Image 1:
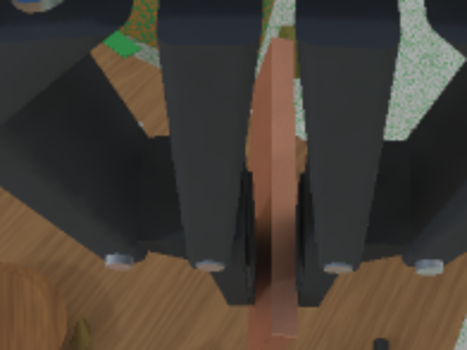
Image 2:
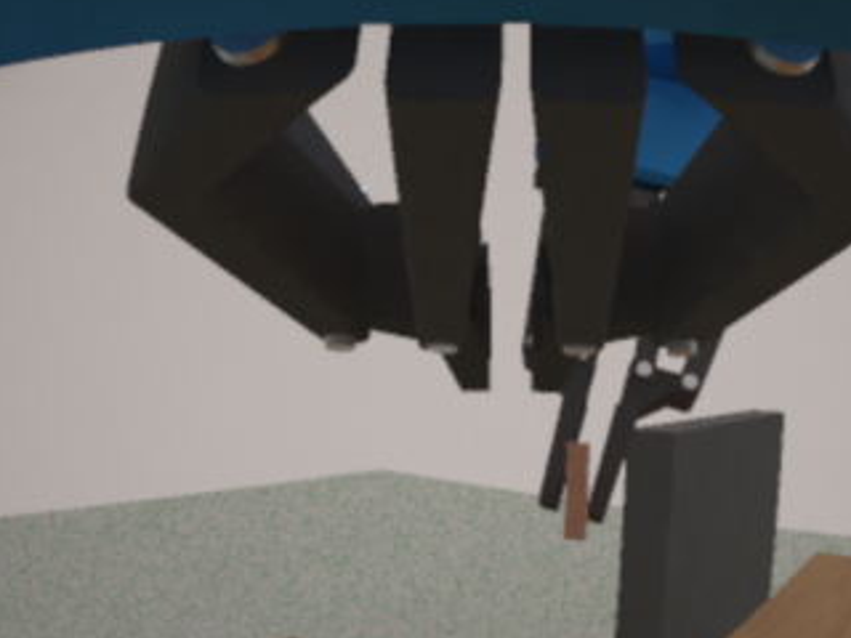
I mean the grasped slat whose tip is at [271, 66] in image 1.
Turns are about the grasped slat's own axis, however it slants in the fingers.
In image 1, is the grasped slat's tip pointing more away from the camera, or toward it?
Away
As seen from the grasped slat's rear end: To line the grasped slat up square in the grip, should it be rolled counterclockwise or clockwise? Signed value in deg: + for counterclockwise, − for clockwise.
13.3
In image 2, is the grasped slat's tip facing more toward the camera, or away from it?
Toward
